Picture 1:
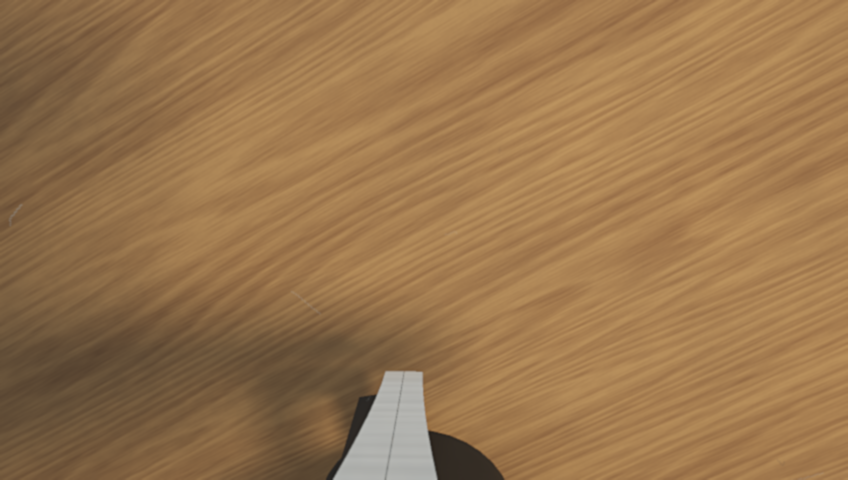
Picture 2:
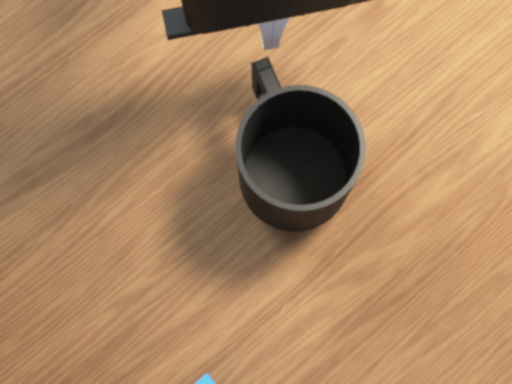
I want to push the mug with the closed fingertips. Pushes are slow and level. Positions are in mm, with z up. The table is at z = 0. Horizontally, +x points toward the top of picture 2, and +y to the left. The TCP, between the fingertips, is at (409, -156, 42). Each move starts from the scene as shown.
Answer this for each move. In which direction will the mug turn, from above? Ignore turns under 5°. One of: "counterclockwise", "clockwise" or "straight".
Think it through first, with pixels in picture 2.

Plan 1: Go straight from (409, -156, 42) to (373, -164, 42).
Center of mass: (293, 157)
Path: (270, 46) to (281, 95)
Looking along the push, its line passes 1 mm left of the center of mass.
That leaves almost no lever to turn it.
Answer: straight

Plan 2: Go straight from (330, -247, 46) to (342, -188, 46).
Center of mass: (293, 157)
Path: (408, 154) to (318, 138)
Looking along the push, its line passes 13 mm right of the center of mass.
Pushing on the right turns it counterclockwise.
Answer: counterclockwise
